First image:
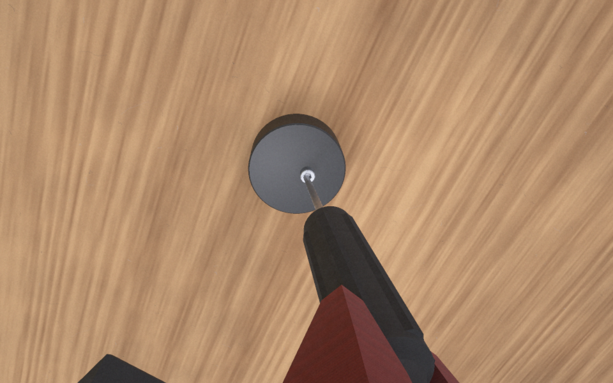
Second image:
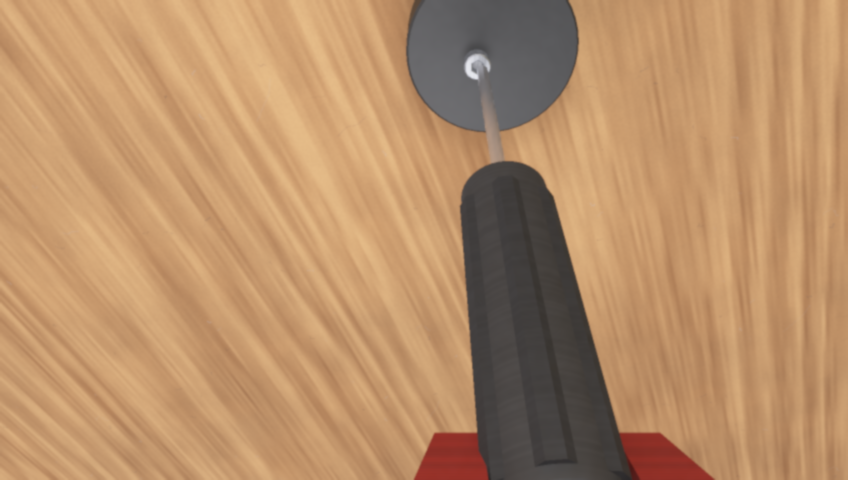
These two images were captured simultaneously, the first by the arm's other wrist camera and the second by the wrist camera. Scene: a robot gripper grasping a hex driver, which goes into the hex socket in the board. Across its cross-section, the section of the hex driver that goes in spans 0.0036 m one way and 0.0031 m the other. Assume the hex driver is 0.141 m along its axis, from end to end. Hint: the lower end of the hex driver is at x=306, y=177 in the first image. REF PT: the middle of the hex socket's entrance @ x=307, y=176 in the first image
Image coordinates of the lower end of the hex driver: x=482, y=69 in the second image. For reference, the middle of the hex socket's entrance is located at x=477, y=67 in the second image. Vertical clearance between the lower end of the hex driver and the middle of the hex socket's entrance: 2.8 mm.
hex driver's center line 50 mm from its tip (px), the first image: x=321, y=213
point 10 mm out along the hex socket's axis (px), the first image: x=308, y=184
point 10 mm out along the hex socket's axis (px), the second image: x=480, y=77
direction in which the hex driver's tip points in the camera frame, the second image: [-0.01, -0.64, 0.77]
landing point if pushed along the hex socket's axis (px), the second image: x=481, y=66
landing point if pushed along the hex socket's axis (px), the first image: x=305, y=175
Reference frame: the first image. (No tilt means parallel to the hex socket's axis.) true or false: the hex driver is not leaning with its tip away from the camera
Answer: false
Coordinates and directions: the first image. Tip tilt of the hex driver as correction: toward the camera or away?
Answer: As correction, the tip should be tilted 5° toward the camera.
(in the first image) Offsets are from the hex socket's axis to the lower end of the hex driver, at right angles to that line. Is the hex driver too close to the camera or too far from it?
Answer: Too close
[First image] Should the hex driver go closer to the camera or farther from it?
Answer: Farther
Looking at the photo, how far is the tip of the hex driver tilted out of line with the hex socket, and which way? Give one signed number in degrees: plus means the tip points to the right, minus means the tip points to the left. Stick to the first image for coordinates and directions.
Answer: -5°
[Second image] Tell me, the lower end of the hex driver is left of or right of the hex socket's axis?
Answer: right
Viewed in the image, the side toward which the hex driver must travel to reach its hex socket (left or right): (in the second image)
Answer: Left
